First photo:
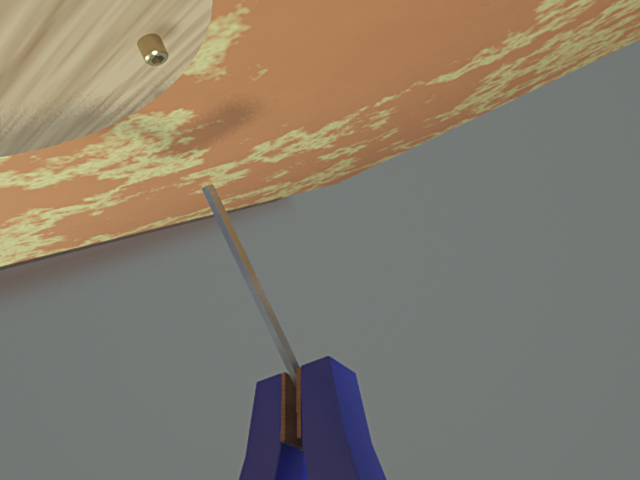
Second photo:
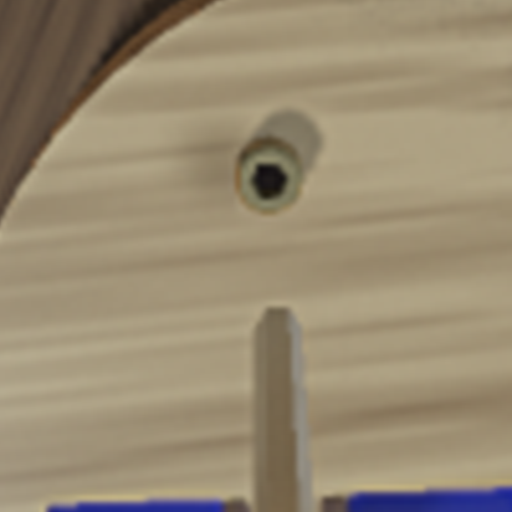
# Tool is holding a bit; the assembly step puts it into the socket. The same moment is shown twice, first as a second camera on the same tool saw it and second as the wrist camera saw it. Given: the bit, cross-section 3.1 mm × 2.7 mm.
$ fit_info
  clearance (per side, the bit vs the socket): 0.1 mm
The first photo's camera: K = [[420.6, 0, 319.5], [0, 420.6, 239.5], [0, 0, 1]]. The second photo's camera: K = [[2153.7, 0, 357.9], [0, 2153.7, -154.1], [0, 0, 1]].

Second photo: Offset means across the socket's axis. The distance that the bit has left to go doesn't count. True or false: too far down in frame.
True
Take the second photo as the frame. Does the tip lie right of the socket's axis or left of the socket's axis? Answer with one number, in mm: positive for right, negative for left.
+0.4
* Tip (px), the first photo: [207, 186]
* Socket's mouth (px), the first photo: [157, 59]
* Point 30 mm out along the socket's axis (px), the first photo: [211, 173]
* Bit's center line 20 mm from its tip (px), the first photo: [245, 266]
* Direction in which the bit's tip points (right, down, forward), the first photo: [-0.43, -0.90, 0.03]
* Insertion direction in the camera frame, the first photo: [-0.43, -0.90, 0.03]
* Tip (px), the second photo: [277, 326]
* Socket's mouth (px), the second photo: [269, 181]
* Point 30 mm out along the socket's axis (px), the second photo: [270, 267]
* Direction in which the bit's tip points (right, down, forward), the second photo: [-0.05, -0.04, 1.00]
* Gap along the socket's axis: 33.1 mm
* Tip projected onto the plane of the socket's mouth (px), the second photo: [274, 221]
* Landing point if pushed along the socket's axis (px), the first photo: [146, 56]
